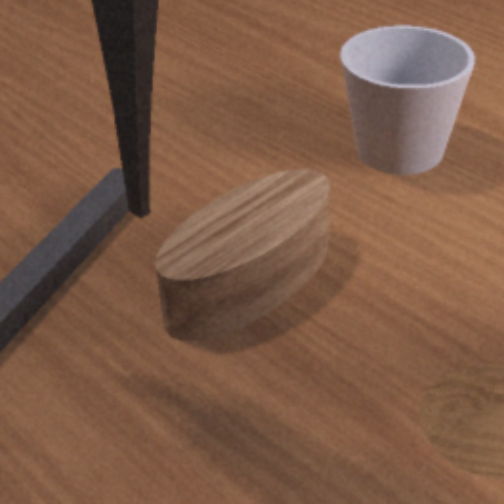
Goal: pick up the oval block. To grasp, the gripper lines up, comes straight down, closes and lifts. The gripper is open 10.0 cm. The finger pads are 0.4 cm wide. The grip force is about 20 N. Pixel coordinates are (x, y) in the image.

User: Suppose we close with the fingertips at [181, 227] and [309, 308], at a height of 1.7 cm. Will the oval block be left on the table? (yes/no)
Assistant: no
